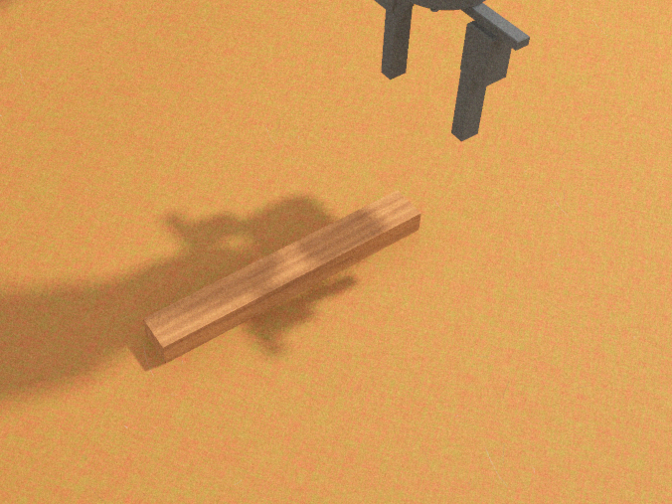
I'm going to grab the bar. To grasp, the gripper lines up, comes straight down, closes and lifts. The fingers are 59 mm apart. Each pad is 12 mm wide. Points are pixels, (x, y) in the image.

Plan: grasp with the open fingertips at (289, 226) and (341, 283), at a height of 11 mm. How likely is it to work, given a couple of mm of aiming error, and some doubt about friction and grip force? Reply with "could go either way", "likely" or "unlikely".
likely
